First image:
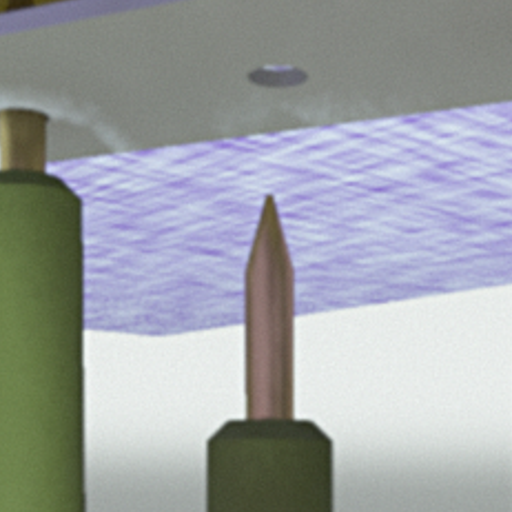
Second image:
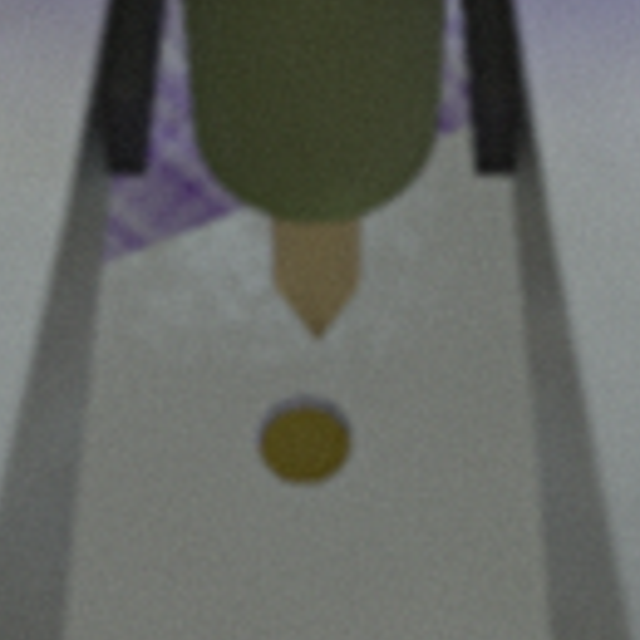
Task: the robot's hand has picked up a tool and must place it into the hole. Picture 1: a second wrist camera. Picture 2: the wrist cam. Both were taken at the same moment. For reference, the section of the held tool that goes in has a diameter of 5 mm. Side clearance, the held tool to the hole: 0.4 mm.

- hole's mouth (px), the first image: (277, 77)
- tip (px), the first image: (269, 194)
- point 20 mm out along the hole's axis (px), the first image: (277, 290)
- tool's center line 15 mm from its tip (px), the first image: (269, 350)
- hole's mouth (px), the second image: (305, 439)
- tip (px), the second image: (317, 334)
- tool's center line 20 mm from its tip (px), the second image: (315, 152)
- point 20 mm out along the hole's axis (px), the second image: (302, 279)
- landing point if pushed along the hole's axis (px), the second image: (318, 415)
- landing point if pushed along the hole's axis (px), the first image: (269, 82)
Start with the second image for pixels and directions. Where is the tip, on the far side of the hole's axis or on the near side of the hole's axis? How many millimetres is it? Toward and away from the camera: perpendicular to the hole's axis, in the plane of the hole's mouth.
2 mm to the far side
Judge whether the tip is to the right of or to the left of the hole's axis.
right
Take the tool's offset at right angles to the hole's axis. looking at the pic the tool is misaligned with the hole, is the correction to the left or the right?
to the left
